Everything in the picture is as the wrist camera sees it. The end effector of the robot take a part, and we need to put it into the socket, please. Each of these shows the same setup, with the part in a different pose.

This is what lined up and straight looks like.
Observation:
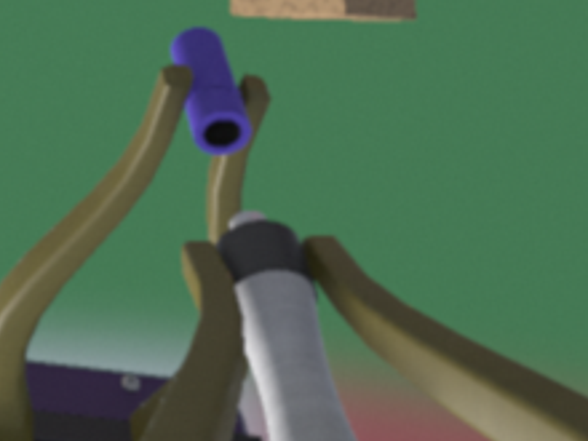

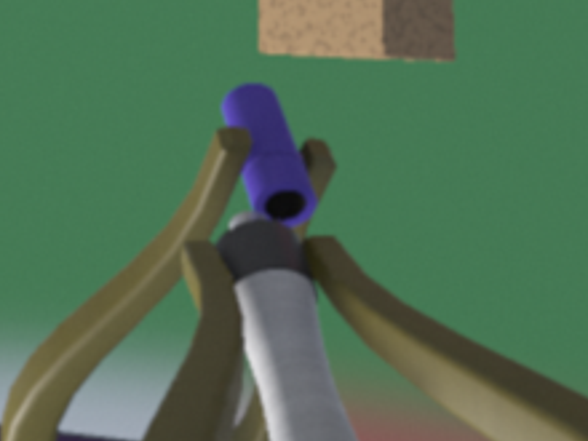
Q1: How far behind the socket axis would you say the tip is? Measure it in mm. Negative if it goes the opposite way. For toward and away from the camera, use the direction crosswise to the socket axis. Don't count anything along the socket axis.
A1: 0.1
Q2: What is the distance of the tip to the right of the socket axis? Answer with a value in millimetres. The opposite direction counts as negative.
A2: -7.5
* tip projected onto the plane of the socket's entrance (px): (246, 215)

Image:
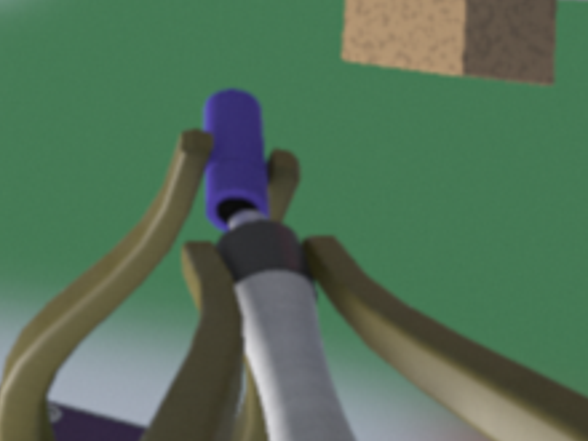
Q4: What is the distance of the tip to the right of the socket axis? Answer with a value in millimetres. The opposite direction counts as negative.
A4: 2.0
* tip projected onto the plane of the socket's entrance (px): (248, 212)

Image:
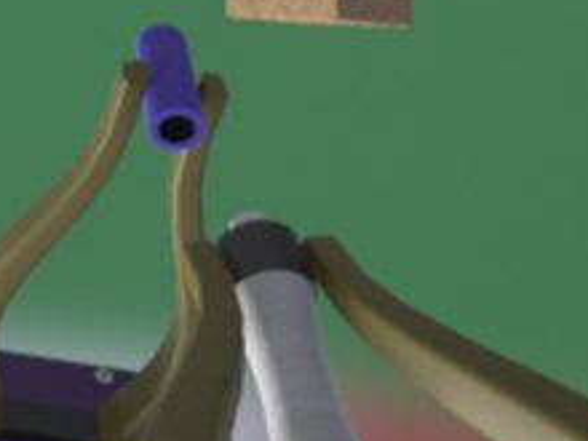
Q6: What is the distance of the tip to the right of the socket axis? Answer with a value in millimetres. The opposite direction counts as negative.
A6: 9.9
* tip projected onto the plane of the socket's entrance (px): (225, 126)

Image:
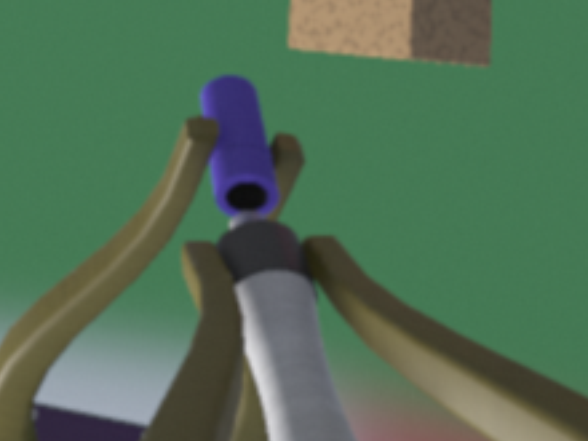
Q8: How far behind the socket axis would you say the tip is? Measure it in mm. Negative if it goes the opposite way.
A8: 2.7
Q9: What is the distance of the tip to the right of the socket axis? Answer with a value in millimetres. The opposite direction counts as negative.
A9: -0.5
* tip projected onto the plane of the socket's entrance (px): (245, 207)
